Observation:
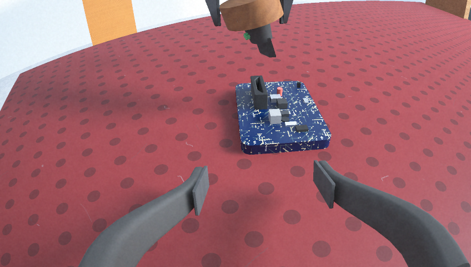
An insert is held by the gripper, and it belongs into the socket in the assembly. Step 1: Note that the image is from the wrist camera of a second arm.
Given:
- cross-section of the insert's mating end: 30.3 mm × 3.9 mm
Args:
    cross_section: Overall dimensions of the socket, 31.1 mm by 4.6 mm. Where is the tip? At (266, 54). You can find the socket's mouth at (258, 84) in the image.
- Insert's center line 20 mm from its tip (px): (259, 34)
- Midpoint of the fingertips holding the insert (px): (250, 24)
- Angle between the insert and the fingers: 22.2°
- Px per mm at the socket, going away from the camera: 0.5
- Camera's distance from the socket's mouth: 24.9 cm
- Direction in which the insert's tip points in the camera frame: [0.34, 0.75, 0.57]
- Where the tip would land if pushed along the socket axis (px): (265, 84)
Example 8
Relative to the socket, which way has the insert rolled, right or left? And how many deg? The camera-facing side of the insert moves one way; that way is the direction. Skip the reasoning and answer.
20.0° right
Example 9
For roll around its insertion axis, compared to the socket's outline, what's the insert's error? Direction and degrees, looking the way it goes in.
Counterclockwise 20.0°
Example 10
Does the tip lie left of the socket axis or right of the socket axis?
Right
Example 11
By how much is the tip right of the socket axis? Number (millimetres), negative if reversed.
6.9
